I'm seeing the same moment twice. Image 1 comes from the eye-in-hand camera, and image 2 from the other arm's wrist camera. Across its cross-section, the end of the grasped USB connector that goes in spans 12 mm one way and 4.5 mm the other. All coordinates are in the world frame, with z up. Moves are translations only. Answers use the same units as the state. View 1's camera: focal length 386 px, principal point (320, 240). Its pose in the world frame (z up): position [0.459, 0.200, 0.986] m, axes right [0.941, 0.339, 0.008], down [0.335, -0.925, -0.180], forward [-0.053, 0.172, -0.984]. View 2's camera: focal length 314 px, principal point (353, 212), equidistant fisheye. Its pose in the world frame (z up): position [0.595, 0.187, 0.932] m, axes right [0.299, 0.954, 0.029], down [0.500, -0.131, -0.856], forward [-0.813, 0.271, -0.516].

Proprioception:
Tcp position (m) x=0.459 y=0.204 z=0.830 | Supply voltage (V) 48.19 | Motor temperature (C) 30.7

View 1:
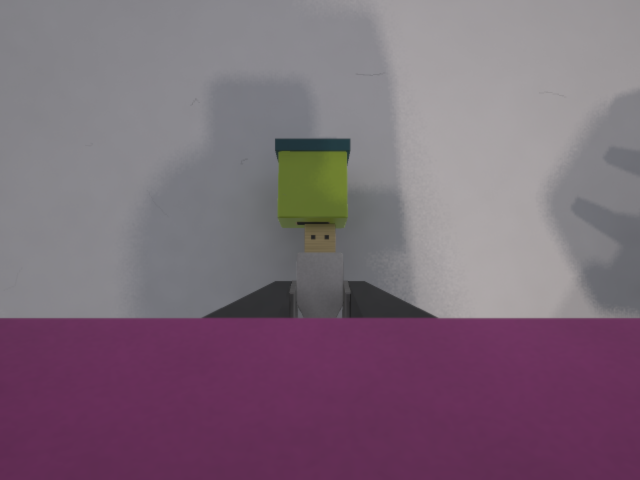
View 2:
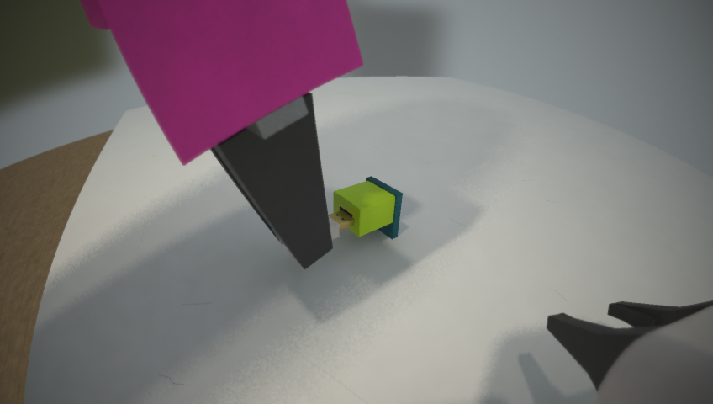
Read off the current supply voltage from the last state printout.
48.19 V
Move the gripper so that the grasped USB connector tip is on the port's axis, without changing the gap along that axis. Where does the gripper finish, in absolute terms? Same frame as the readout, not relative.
x=0.456 y=0.203 z=0.831
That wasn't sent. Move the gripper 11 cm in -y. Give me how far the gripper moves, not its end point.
x=0.000 y=-0.110 z=0.000
